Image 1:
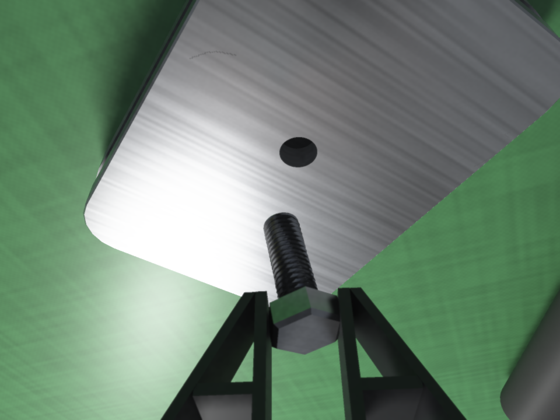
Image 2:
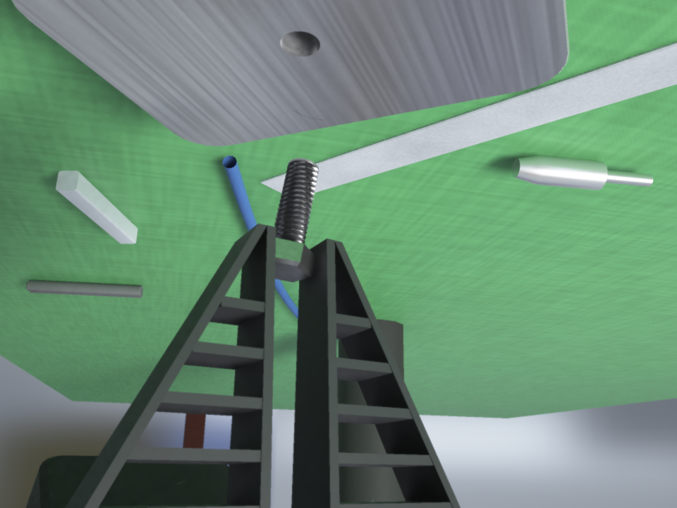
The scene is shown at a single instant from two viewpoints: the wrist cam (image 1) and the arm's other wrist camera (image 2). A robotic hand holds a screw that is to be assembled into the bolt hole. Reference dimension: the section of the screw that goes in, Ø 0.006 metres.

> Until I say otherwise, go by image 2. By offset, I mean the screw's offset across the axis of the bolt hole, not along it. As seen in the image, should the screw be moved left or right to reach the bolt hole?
Left
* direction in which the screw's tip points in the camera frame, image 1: [-0.17, -0.68, 0.72]

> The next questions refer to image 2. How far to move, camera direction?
5 mm toward the camera.

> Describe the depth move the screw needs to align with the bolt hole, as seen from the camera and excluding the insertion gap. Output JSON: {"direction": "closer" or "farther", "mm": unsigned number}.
{"direction": "closer", "mm": 5}
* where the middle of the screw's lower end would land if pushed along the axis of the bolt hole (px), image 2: (307, 59)
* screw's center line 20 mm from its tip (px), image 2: (283, 265)
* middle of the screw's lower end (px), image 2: (303, 166)
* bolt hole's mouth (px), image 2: (300, 44)
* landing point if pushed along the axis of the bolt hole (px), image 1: (279, 139)
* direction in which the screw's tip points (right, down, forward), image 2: [0.16, -0.91, 0.39]
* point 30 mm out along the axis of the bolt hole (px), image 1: (304, 269)

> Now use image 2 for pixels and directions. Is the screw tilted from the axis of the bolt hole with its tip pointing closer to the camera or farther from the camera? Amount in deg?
farther, 4°

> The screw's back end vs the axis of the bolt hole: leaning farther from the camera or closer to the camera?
closer
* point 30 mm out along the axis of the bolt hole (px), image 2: (293, 189)
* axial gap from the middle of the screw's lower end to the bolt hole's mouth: 23 mm
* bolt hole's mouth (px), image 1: (298, 152)

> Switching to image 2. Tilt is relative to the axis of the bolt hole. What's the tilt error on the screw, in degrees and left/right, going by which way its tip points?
8° right

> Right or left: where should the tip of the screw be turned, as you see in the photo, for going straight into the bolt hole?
left
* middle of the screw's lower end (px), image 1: (280, 224)
